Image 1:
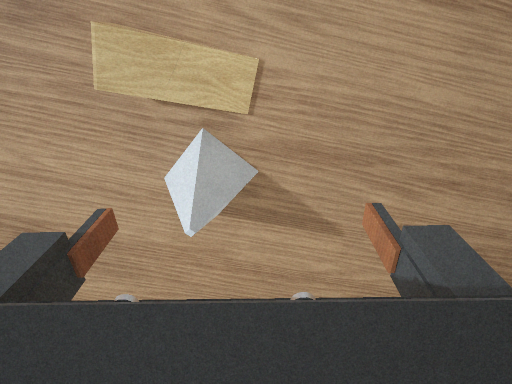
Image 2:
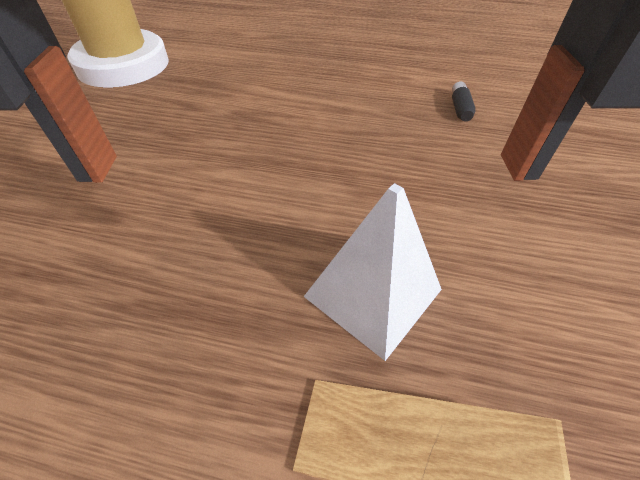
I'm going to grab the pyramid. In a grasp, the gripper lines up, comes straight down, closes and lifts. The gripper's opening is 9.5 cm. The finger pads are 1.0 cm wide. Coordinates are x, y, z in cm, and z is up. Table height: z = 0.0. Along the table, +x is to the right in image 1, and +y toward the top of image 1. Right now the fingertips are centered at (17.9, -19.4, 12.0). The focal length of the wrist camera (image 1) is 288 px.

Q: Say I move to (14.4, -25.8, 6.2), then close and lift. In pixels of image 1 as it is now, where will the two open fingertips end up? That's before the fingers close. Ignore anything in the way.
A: (125, 248) and (266, 245)

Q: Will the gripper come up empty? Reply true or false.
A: true

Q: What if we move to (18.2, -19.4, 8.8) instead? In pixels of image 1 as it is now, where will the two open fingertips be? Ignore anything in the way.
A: (151, 181) and (348, 177)

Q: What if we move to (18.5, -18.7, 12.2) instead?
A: (127, 204) and (385, 199)

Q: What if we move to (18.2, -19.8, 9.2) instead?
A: (150, 192) and (349, 188)

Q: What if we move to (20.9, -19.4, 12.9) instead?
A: (188, 232) and (456, 227)

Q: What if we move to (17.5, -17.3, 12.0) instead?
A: (92, 168) and (364, 161)

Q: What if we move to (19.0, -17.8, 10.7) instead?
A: (149, 165) and (388, 159)

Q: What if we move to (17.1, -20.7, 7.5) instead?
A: (143, 192) and (317, 188)

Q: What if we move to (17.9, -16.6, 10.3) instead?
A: (119, 132) and (362, 126)
